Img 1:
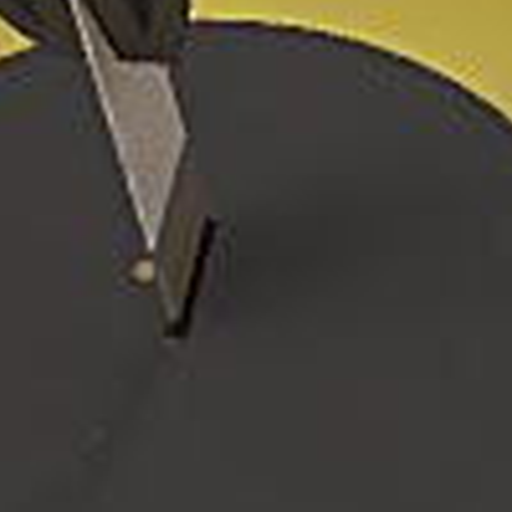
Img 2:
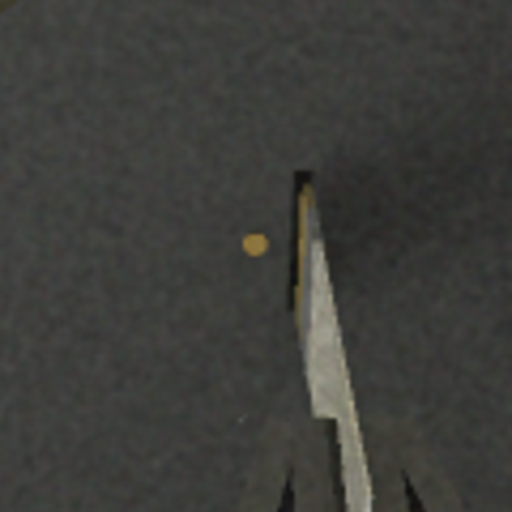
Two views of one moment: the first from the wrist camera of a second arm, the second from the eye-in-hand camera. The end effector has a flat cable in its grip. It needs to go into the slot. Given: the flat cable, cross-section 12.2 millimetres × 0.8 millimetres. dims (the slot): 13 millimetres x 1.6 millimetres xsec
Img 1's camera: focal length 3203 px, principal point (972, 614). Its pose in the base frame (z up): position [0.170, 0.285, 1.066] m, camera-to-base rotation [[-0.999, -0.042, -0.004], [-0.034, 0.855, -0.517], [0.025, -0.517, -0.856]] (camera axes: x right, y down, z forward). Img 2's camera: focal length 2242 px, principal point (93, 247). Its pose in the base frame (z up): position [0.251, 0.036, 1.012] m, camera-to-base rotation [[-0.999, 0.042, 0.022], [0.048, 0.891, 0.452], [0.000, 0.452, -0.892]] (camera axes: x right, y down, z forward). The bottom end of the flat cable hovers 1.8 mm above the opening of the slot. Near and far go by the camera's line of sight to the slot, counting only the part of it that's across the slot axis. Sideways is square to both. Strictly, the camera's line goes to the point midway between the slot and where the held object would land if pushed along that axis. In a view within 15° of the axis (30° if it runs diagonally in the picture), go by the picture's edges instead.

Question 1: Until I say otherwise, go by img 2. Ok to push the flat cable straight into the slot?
Yes. It's lined up and straight, so slide it straight in.
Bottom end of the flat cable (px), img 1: (189, 263)
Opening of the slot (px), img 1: (193, 276)
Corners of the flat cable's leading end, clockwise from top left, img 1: (199, 207), (208, 207), (178, 321), (169, 320)
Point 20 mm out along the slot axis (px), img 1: (147, 125)
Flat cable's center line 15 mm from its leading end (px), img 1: (155, 150)
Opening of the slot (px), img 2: (302, 242)
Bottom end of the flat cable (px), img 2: (303, 252)
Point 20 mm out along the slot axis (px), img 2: (323, 361)
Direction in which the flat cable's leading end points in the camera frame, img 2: [0.00, -0.45, 0.89]
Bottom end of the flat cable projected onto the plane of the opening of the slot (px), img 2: (302, 242)
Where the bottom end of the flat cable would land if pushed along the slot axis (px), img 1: (193, 276)
